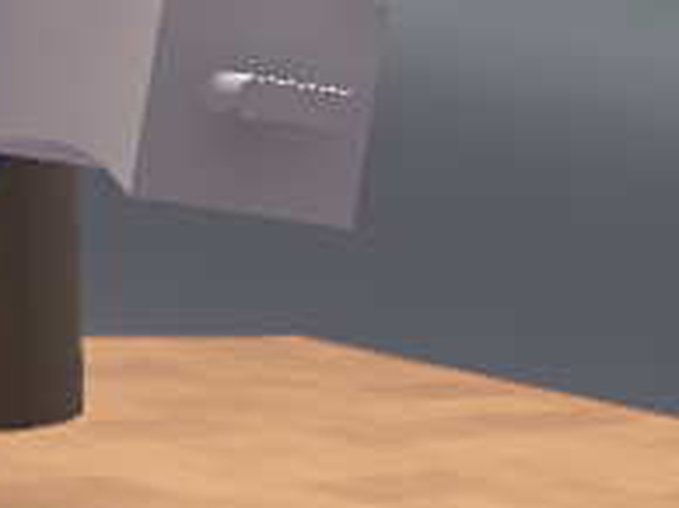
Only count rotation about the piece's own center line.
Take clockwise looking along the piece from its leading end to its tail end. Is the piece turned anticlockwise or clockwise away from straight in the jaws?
Clockwise

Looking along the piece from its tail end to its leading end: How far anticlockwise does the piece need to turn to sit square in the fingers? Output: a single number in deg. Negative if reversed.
-6

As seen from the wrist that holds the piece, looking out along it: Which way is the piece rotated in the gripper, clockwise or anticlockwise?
Anticlockwise
